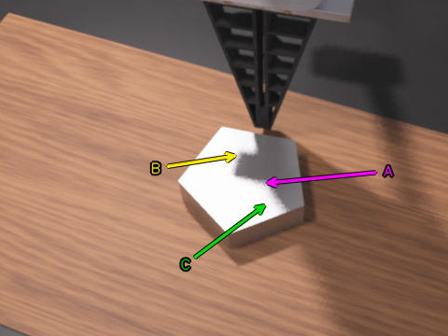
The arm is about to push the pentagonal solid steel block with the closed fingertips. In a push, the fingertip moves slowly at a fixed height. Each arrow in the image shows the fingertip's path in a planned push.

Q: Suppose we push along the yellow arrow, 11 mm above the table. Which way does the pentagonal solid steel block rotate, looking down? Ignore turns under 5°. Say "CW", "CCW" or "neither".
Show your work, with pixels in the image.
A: The push goes from (168, 166) to (234, 155).
In the image, it goes mostly right.
The center of mass is at (246, 184).
The push's line passes above the center of mass.
Pushing right, above the center of mass, turns it clockwise.
Answer: CW
